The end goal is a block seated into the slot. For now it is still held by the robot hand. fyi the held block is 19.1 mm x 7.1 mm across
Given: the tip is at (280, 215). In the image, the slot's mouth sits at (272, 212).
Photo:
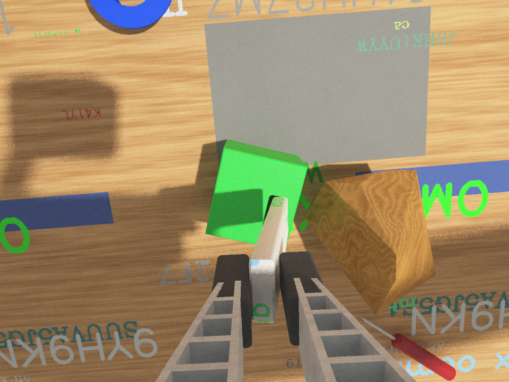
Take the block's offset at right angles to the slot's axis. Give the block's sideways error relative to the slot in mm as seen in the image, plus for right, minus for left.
+3.6 mm
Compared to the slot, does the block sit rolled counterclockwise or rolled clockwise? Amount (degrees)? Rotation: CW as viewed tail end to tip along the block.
counterclockwise, 15°
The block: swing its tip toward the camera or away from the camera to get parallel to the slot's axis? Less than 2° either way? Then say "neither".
toward
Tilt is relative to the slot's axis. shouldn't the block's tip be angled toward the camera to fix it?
yes
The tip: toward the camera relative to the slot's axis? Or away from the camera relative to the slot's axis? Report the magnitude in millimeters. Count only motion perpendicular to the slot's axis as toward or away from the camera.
toward, 6.6 mm
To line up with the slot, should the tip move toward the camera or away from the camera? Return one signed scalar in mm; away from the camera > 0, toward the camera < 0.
6.6
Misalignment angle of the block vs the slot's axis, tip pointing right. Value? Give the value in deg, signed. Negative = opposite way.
8
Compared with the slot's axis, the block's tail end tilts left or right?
left
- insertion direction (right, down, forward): [-0.02, -0.24, 0.97]
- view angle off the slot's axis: 18°
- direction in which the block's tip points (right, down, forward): [0.14, -0.20, 0.97]
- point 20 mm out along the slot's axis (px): (275, 224)
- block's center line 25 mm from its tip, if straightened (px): (286, 234)
